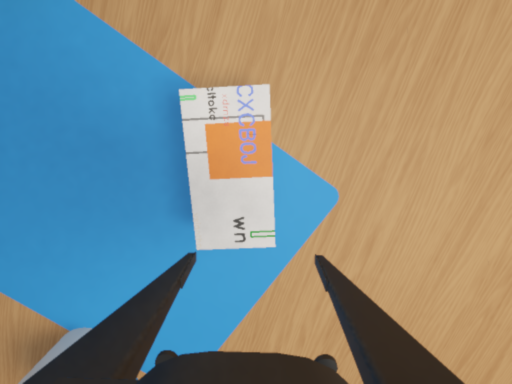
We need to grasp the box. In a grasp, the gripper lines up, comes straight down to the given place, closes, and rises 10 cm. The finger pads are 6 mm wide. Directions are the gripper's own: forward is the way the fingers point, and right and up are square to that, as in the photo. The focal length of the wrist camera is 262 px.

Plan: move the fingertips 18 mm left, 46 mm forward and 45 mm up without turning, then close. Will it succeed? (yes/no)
yes
